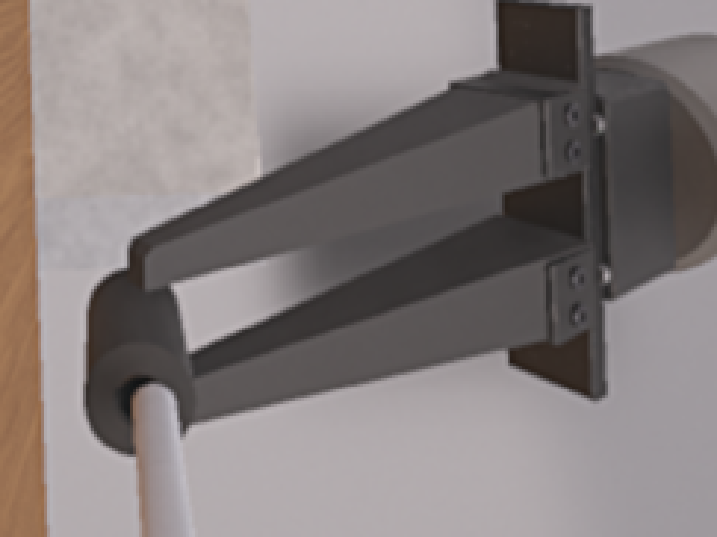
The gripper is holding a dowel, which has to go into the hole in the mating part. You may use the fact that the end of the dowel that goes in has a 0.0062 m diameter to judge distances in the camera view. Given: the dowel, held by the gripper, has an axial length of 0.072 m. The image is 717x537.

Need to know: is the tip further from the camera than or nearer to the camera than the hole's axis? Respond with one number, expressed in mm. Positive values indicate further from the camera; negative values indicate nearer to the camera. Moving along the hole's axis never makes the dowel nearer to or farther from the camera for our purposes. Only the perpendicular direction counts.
0.3

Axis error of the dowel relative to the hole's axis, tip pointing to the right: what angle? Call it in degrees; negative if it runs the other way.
0
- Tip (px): (154, 405)
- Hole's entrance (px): (139, 400)
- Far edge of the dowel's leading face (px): (155, 427)
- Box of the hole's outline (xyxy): [117, 378, 161, 422]
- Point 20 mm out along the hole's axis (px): (145, 484)
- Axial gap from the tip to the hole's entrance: 1.1 mm
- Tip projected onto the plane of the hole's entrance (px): (153, 401)
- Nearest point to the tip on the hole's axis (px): (139, 404)
